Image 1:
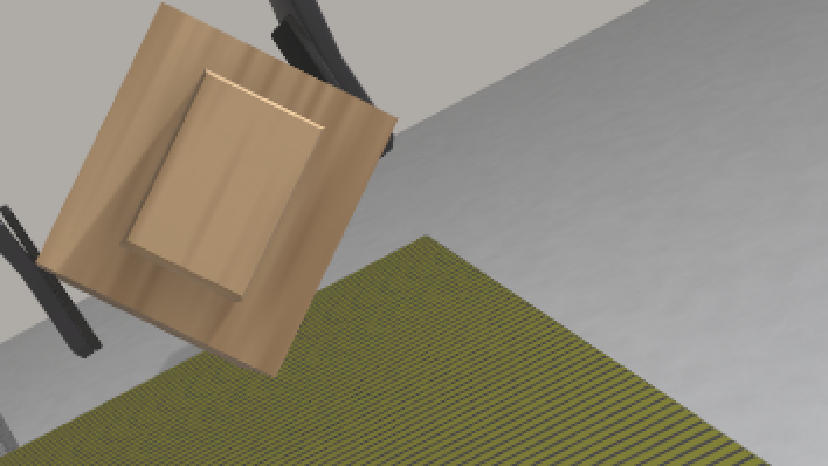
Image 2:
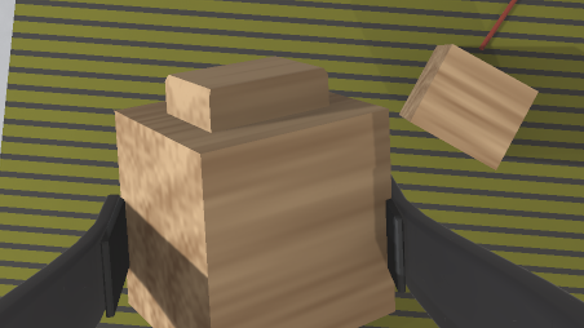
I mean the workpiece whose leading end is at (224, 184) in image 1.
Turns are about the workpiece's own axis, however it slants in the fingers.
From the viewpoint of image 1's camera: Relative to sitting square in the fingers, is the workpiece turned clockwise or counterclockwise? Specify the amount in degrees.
Counterclockwise, 30°
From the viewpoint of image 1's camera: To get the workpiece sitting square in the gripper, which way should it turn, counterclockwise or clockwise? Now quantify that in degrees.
Clockwise, 30°
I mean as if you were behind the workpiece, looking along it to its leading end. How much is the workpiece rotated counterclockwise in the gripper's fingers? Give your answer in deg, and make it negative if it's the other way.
-30
